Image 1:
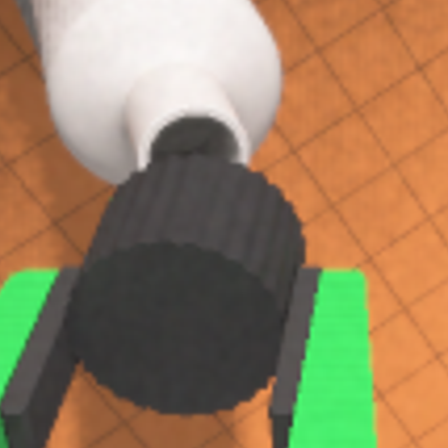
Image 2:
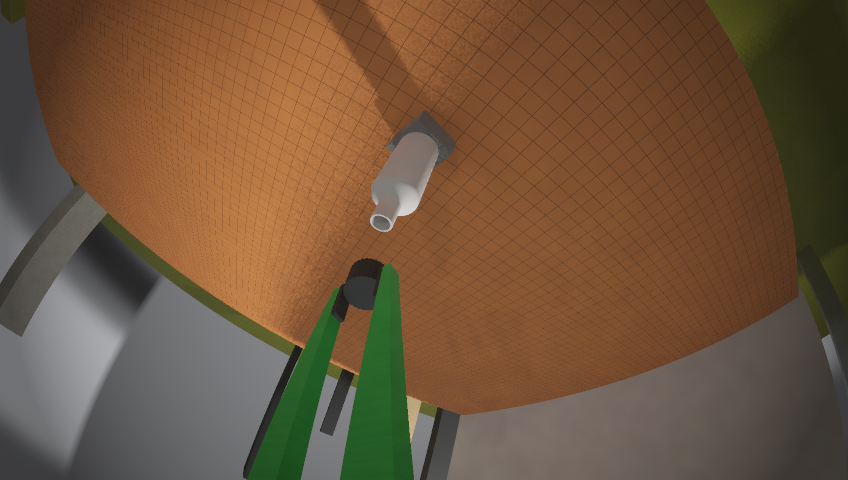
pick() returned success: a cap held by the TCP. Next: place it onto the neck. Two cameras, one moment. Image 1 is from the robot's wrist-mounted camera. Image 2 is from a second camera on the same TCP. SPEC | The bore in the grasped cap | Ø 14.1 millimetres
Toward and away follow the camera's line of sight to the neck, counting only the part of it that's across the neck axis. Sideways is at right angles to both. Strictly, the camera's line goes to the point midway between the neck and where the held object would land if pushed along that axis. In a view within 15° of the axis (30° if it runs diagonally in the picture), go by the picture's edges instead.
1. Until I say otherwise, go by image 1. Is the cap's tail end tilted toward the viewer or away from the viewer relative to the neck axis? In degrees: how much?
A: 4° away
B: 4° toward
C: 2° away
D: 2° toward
A
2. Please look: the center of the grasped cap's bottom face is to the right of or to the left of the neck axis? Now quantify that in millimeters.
left, 2.0 mm
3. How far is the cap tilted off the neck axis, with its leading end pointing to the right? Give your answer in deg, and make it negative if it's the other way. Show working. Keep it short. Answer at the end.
Leading end at [204, 240]
10 mm back along its center line: [185, 302]
If it were straight, that would be at [220, 285]
The difference has a component of 38.8 px to the left
At about 11.14 px/mm, that's 38.8 / 11.14 = 3.5 mm
Its tail end leans asin(3.5 / 10) = 20° that way, so its leading end points to the right
So: 20
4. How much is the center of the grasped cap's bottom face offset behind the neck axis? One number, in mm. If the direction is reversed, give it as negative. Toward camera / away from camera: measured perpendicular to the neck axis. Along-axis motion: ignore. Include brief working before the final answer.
Image 1: leading end at [204, 240], neck at [194, 157]
Image 2: leading end at [369, 275], neck at [380, 223]
Let g be the gap along the axis, d the offset away from image 1's camera, and s the offset to the right in image 1
s ≈ -2.0 mm
In image 1 it looks 8.0 mm out along the axis: 0.39 g + 0.92 d + 0.01 s = 8.0
In image 2 it looks 25.0 mm out along the axis: 0.74 g - 0.26 d + 0.62 s = 25.0
Solving: g = 33.5 mm, d = -5.5 mm
So: -5.5
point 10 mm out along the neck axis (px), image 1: [207, 189]
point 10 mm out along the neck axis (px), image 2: [374, 235]
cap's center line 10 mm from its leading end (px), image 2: [366, 288]
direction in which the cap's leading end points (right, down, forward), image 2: [0.00, -0.51, 0.86]
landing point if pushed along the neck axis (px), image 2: [390, 228]
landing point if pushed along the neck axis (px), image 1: [162, 120]
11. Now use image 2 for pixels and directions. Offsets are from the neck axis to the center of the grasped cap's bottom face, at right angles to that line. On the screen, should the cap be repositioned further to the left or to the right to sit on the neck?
It should be repositioned further to the left.
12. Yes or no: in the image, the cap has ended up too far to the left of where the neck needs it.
No
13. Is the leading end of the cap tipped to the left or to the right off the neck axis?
left
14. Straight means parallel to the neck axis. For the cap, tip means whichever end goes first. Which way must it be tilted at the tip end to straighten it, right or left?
right
